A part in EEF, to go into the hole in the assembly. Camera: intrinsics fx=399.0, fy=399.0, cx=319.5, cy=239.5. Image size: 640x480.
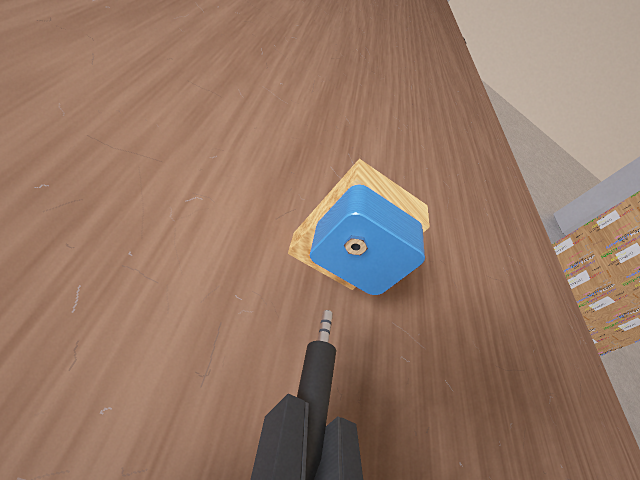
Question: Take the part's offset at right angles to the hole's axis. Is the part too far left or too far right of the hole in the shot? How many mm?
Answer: Left, 6.8 mm
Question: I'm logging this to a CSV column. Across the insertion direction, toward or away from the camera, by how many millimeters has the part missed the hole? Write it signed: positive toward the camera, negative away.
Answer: -0.9
